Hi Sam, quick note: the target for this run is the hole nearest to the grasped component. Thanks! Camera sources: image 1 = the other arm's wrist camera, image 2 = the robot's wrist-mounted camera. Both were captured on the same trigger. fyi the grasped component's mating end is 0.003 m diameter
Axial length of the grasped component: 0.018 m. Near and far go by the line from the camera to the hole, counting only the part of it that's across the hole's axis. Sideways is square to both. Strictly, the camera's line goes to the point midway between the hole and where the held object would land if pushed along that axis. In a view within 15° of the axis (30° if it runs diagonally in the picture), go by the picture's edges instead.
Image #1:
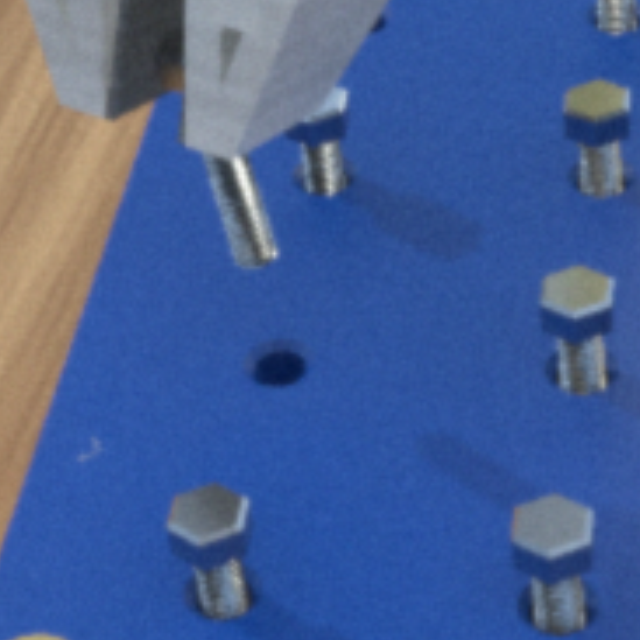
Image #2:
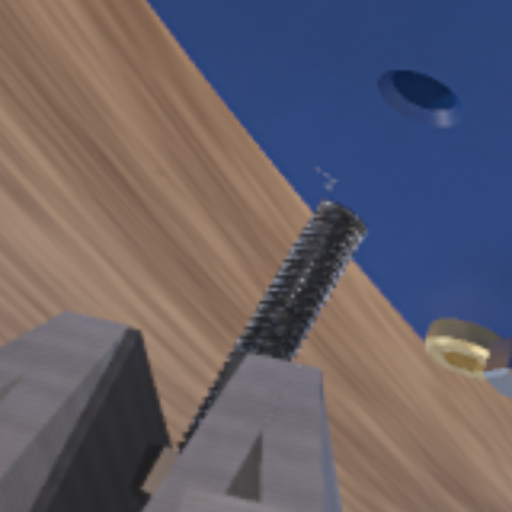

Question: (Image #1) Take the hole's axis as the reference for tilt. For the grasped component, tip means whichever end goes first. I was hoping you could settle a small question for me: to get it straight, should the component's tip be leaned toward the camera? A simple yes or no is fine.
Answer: No
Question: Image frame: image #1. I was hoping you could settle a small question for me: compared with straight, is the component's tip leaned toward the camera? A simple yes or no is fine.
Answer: Yes
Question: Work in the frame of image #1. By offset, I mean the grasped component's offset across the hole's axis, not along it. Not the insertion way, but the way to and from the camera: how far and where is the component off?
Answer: 1.3 mm too far from the camera
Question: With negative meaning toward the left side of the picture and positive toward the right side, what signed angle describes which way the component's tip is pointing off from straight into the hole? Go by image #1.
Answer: +6°
